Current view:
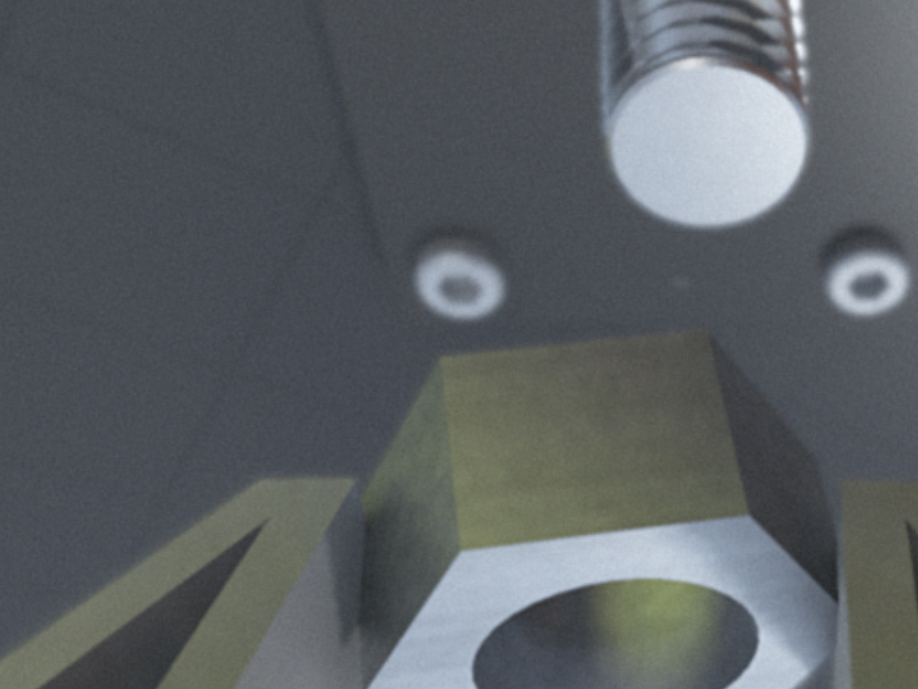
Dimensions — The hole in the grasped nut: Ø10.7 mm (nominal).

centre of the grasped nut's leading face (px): (588, 479)
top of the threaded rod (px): (708, 150)
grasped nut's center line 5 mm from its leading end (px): (605, 582)
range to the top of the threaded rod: 7.0 cm
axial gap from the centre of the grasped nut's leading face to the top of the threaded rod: 19.3 mm
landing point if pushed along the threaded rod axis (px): (585, 144)
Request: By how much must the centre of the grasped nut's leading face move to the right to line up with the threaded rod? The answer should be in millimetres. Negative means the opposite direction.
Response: 5.7
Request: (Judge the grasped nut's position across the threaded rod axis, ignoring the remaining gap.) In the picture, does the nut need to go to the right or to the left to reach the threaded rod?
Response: It needs to go to the right.
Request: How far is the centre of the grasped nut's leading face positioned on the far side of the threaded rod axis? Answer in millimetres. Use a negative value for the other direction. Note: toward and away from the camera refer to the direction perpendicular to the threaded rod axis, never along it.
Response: -0.4
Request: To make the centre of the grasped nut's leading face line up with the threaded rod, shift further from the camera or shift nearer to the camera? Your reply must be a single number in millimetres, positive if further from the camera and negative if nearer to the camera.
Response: 0.4
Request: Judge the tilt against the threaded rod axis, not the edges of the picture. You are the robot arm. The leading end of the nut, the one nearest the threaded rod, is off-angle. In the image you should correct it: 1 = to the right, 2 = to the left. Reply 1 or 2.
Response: 1
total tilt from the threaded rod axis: 7°
